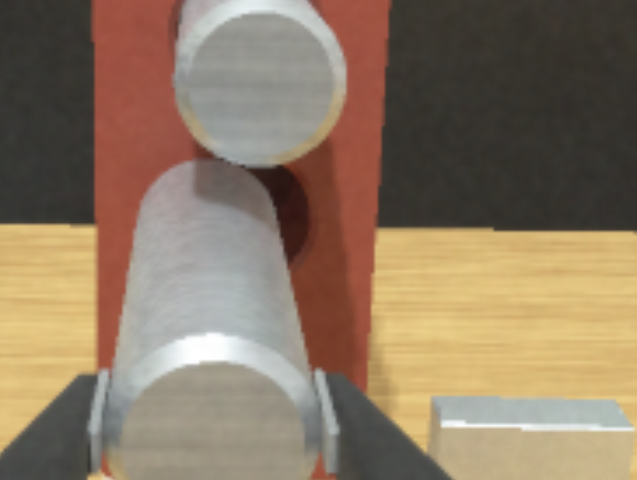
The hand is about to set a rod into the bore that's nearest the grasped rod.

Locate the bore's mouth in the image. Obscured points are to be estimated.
(242, 221)
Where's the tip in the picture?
(207, 222)
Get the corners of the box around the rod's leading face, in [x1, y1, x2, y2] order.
[150, 168, 263, 276]
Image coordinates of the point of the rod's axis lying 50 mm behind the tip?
(210, 335)
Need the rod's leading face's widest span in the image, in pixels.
114 px
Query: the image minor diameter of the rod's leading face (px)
108 px
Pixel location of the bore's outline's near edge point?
(238, 154)
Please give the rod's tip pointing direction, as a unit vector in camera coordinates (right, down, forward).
[-0.07, -0.28, 0.96]
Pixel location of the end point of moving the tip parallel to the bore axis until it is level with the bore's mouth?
(206, 210)
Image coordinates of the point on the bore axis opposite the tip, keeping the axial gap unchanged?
(244, 233)
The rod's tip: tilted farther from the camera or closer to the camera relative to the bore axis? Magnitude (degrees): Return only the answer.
0°
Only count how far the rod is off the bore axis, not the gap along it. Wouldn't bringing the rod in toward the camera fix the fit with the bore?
No
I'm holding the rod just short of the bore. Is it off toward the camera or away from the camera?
It's off toward the camera.
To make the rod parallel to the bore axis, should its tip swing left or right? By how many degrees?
0°
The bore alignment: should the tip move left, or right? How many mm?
right, 6.2 mm
